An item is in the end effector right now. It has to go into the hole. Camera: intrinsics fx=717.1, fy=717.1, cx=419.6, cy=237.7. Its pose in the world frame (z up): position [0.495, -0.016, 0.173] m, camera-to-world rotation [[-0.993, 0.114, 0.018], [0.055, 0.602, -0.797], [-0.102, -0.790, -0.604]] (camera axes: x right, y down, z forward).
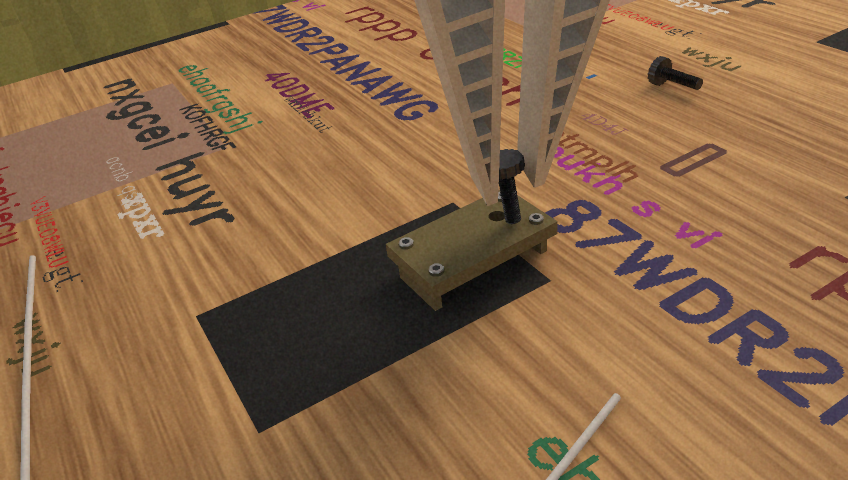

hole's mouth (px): (497, 216)
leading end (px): (513, 220)
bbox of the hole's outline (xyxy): [488, 210, 505, 221]
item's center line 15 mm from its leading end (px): (507, 184)
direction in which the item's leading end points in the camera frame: [0.21, 0.81, 0.54]
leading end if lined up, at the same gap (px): (496, 211)

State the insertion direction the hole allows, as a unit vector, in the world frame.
[0.00, 0.00, -1.00]

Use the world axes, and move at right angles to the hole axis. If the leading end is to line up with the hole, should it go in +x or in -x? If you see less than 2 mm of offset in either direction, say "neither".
+x

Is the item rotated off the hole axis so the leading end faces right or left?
right

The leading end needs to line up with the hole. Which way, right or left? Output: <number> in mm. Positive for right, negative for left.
-5.9

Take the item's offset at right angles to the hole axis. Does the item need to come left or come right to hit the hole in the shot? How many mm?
Left, 5.9 mm

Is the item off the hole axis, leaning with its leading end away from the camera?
no

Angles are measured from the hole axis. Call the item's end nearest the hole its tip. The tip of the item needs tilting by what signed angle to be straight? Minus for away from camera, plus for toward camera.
-3°

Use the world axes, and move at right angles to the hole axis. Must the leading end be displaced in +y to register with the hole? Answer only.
no

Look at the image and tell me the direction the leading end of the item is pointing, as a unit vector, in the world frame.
[-0.11, 0.07, -0.99]

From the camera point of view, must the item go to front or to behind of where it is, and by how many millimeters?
To behind, 5.9 mm
